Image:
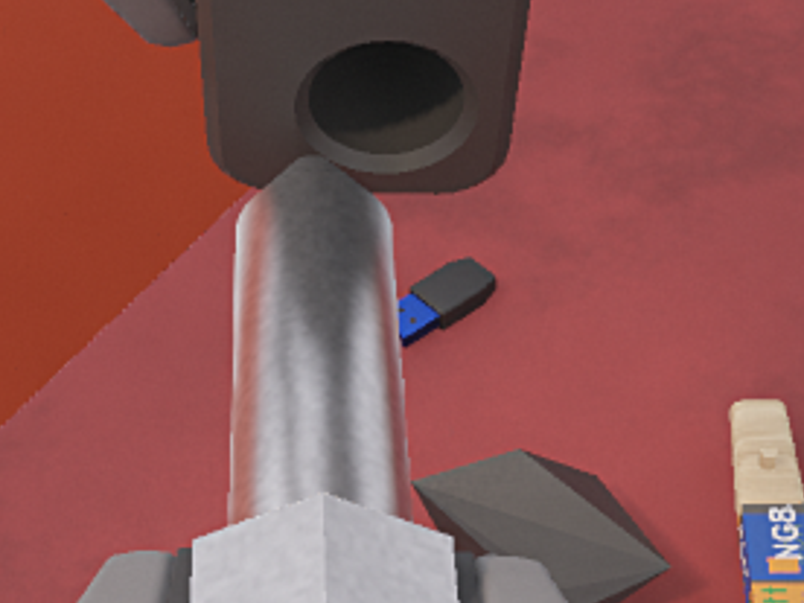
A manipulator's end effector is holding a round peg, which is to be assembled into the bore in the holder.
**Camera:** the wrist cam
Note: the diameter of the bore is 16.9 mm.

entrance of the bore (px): (386, 109)
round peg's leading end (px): (312, 172)
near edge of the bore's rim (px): (388, 51)
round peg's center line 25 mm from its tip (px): (316, 338)
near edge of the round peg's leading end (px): (312, 155)
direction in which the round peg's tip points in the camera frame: [-0.01, -0.74, 0.68]
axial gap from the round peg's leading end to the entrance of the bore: 2.3 mm
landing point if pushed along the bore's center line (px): (312, 157)
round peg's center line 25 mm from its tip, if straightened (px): (306, 353)
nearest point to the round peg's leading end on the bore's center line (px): (386, 125)

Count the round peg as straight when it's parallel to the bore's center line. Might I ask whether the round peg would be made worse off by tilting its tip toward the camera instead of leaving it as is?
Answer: No

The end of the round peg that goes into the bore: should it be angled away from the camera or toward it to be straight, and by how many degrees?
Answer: Toward the camera, 5°

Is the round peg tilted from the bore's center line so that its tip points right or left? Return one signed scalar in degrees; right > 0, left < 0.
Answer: -2

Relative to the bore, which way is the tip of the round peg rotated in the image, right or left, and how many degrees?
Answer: Left, 2 degrees

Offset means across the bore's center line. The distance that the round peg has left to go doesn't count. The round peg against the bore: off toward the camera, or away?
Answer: away

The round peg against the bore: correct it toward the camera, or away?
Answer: toward the camera
